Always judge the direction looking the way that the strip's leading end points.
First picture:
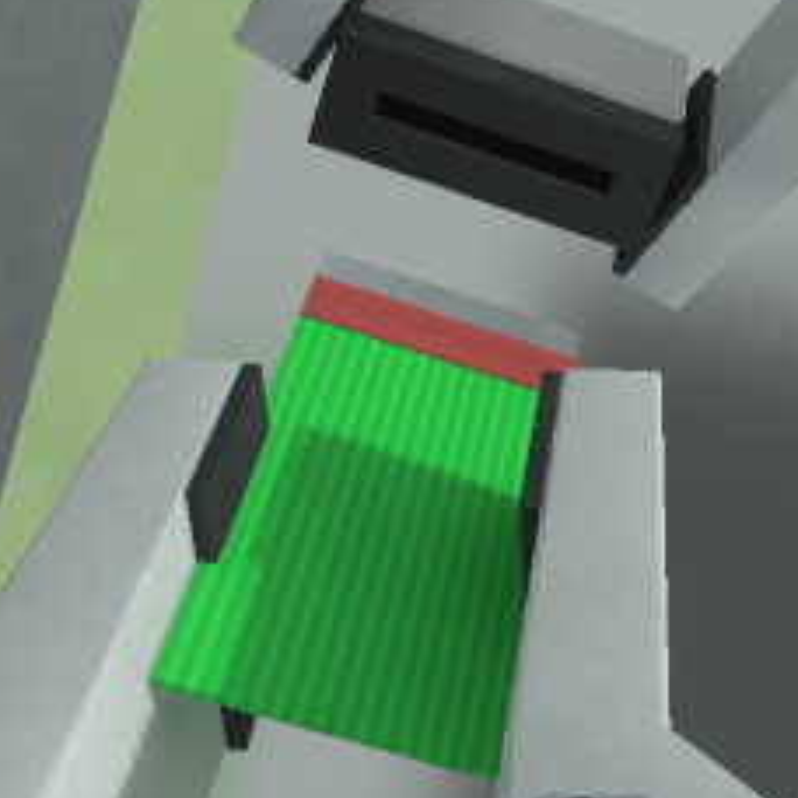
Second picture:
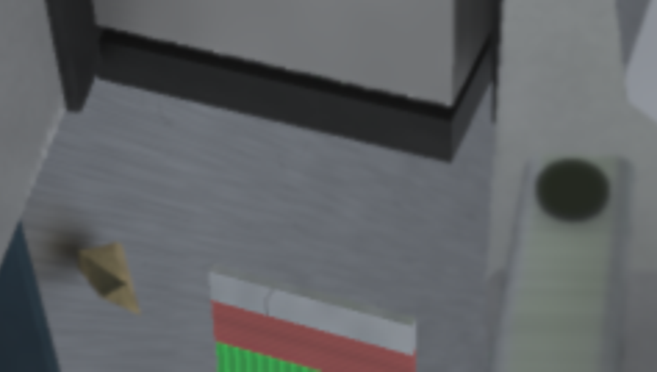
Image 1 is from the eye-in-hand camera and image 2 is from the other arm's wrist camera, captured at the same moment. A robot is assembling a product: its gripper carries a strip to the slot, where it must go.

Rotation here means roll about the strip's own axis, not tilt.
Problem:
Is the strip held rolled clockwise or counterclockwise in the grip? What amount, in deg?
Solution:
20° clockwise
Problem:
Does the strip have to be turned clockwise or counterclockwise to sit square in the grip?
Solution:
Counterclockwise
